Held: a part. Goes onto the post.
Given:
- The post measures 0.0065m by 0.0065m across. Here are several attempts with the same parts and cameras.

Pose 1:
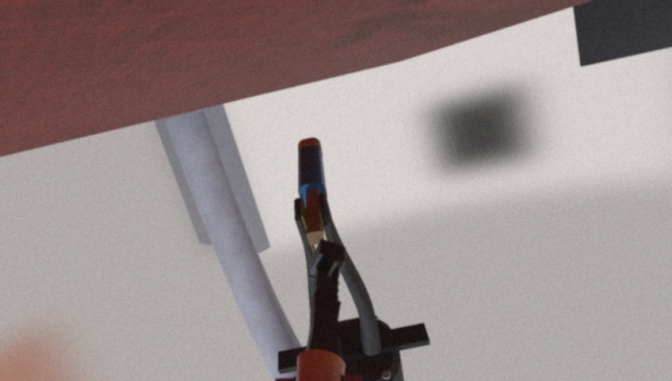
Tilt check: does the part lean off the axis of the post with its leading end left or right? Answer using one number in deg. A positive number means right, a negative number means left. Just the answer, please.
6.1
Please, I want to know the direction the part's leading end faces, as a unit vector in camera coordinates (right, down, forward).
[0.03, -0.51, 0.86]
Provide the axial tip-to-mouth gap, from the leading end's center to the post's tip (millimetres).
9 mm

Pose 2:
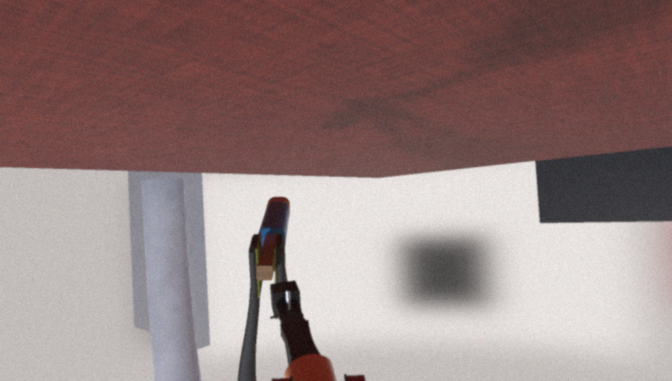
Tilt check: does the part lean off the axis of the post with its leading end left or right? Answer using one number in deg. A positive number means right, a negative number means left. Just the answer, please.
-10.8
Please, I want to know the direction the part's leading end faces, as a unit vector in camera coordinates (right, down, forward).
[-0.27, -0.22, 0.94]
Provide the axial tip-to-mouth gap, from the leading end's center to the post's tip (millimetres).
2 mm

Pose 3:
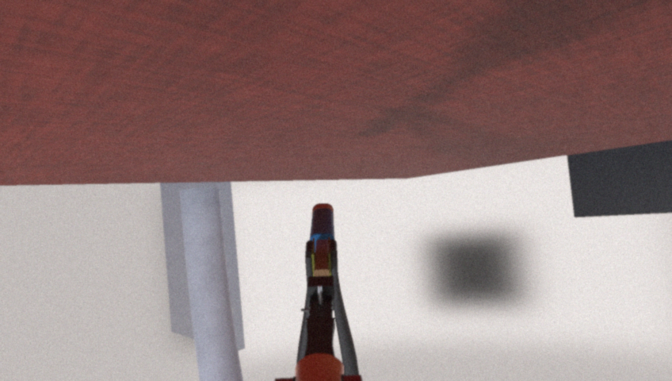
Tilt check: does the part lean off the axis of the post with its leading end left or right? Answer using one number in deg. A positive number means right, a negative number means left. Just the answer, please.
0.0
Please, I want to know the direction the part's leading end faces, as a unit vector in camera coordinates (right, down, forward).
[-0.02, -0.25, 0.97]
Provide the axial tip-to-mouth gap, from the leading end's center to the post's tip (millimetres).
10 mm

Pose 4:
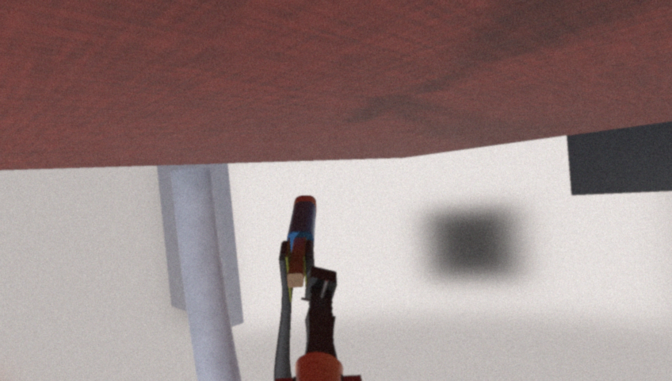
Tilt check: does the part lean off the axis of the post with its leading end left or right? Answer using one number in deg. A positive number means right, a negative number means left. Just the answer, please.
0.0
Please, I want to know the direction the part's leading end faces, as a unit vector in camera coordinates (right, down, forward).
[-0.02, -0.31, 0.95]
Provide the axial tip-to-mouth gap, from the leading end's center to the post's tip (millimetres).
3 mm

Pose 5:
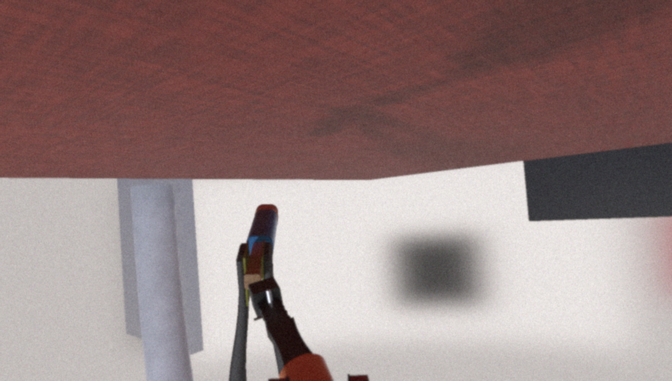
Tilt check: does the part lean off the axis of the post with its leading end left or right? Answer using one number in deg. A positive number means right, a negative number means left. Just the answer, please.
-17.0
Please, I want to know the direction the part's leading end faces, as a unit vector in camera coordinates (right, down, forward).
[-0.39, -0.24, 0.89]
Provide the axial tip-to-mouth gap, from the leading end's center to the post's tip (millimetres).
6 mm

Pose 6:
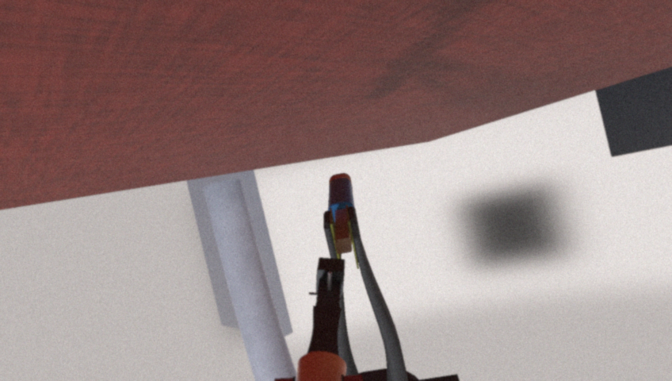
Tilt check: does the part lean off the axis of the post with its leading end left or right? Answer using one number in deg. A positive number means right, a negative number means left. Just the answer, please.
2.6
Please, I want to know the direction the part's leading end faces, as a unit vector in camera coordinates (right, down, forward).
[0.05, -0.39, 0.92]
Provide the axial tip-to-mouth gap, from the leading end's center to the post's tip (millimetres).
5 mm

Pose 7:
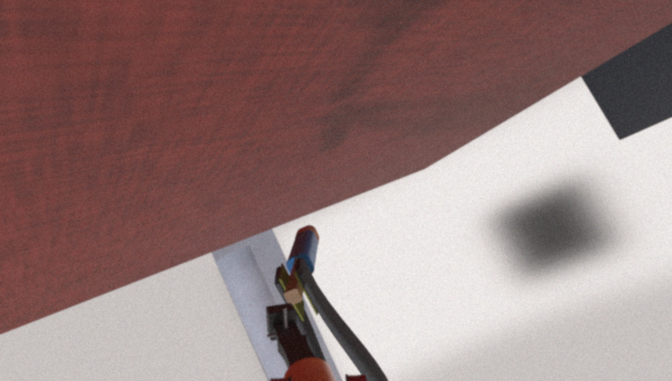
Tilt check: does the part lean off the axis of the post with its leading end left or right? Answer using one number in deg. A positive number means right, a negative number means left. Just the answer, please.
-14.8
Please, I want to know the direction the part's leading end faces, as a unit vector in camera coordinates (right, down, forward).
[-0.29, -0.05, 0.95]
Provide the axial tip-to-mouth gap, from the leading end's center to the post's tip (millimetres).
14 mm

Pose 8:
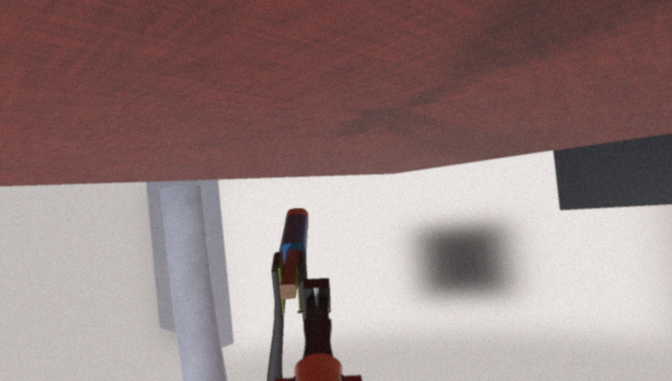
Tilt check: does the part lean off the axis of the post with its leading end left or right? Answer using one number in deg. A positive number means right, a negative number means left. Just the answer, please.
-0.1
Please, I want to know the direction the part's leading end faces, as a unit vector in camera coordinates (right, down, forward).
[-0.05, -0.24, 0.97]
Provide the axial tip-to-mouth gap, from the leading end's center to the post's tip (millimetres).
0 mm
